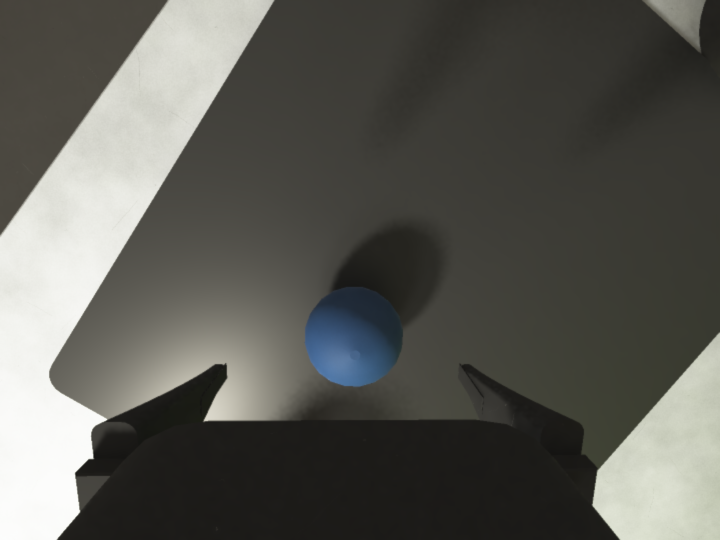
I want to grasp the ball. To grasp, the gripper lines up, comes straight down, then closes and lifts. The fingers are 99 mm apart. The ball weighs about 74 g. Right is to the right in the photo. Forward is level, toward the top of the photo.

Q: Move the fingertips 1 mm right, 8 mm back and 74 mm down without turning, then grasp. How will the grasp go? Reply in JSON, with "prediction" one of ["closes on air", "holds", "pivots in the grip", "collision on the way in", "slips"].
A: {"prediction": "holds"}

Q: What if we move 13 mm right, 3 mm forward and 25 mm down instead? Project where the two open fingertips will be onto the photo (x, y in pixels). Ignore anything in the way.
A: (269, 341) and (470, 342)

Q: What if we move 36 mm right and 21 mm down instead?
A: (316, 350) and (519, 350)

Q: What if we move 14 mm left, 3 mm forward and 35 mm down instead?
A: (219, 335) and (412, 336)

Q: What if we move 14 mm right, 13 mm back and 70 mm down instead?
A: (286, 339) and (446, 340)
